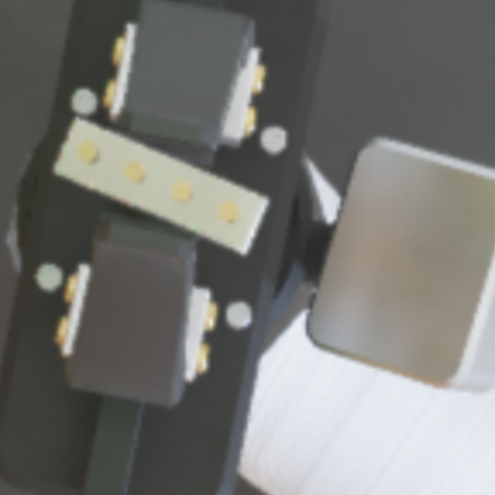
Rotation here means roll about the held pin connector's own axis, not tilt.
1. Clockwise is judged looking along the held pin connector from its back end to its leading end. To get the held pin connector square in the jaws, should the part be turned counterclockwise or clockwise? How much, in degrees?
clockwise, 11.8 degrees
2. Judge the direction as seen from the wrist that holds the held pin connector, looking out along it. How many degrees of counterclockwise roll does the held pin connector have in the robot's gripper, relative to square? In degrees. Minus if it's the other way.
11.8
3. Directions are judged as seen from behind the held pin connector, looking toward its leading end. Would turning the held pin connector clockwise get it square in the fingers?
yes
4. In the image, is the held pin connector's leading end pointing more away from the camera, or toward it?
toward
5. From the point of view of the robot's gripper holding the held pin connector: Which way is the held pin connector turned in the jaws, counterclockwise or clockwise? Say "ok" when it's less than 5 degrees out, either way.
counterclockwise
